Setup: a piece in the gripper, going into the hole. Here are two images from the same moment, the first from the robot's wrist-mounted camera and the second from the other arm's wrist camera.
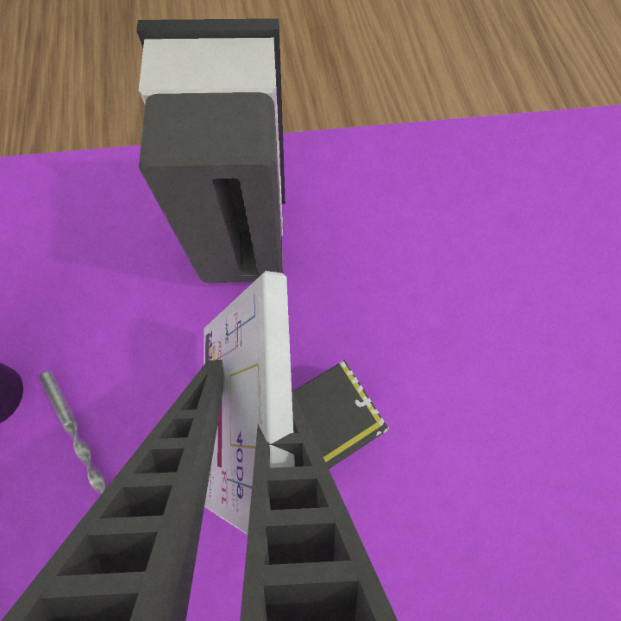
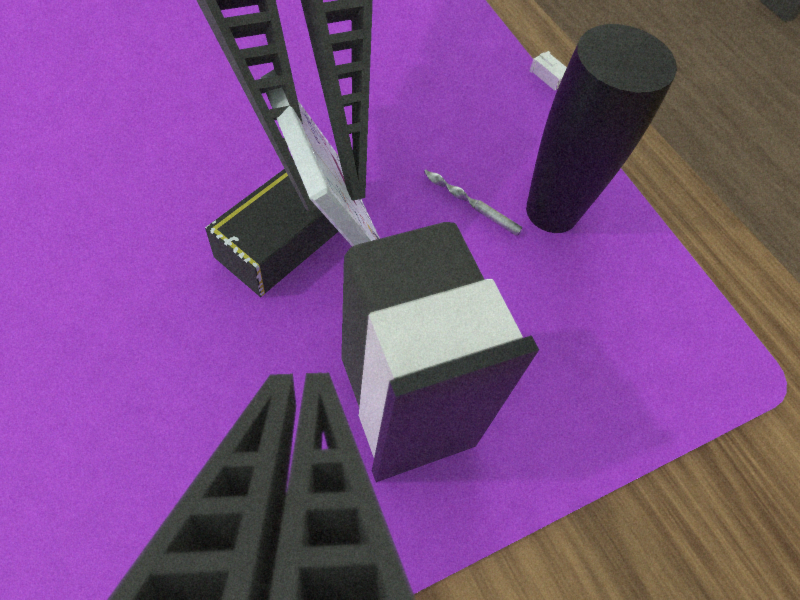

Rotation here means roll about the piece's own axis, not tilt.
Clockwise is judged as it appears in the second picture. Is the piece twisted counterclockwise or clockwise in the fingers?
counterclockwise
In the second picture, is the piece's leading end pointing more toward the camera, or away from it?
toward
